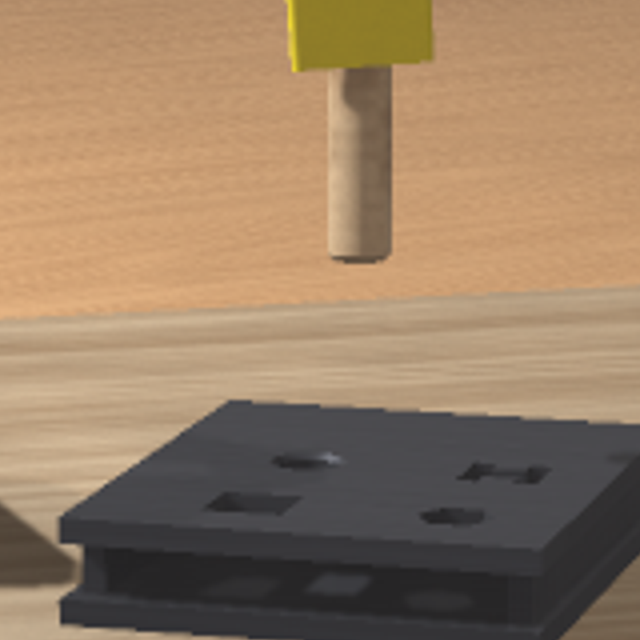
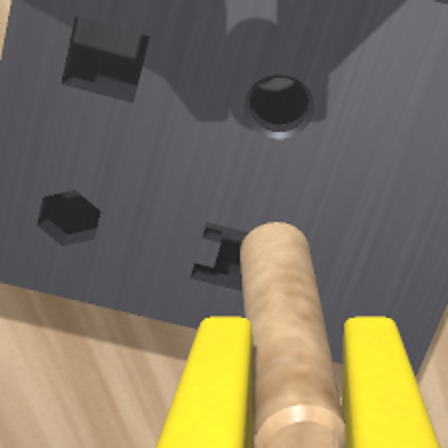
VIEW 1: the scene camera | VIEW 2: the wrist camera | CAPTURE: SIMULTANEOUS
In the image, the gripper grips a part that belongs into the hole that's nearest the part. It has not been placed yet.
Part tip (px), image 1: [359, 261]
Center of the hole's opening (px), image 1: [308, 461]
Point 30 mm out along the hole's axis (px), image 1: [307, 234]
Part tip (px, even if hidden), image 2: [274, 248]
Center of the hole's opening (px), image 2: [279, 107]
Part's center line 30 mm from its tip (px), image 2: [299, 427]
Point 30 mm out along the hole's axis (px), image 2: [274, 214]
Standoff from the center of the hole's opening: 26.5 mm
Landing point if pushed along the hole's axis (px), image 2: [278, 149]
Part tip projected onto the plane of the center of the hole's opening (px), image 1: [359, 461]

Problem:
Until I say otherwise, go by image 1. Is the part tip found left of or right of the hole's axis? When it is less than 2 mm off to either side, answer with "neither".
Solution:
Right

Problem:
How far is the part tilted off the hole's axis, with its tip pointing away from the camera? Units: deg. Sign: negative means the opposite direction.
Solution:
-6

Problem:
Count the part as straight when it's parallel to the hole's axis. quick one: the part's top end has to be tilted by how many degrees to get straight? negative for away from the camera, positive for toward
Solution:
+6°
